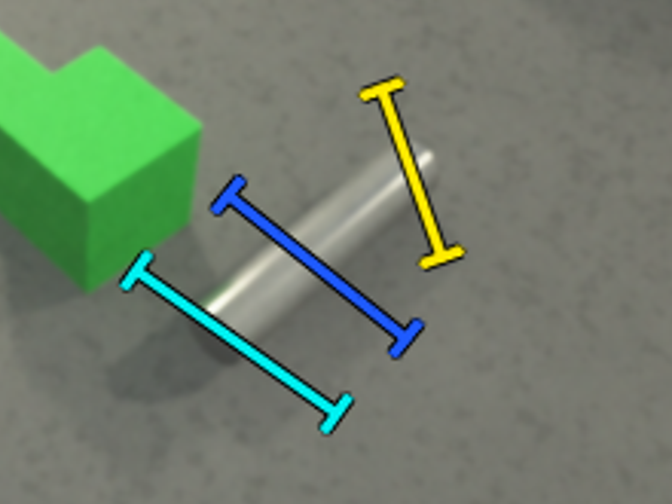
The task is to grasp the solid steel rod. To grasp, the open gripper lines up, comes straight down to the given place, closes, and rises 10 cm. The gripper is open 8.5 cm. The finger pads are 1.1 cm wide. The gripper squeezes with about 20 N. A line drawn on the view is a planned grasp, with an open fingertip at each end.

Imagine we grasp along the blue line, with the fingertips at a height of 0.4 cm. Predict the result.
It's held firmly, and lifts cleanly.
